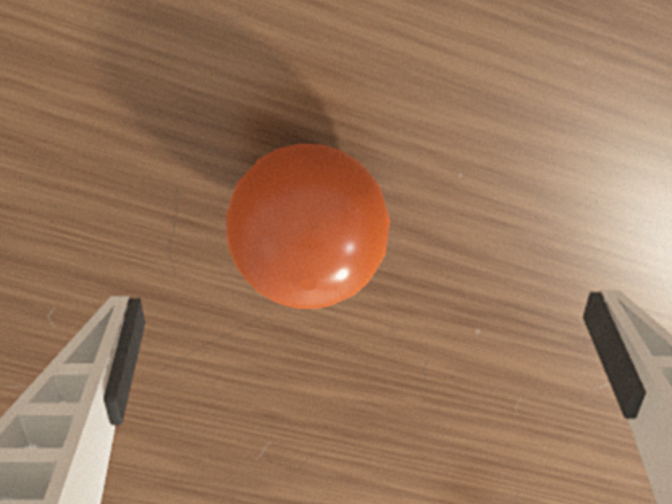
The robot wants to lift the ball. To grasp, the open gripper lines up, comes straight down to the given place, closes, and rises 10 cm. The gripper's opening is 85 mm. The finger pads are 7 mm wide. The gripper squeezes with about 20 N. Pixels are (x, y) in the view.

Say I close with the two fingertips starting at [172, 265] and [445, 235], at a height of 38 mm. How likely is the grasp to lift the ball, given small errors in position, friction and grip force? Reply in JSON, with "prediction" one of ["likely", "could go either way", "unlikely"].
{"prediction": "could go either way"}
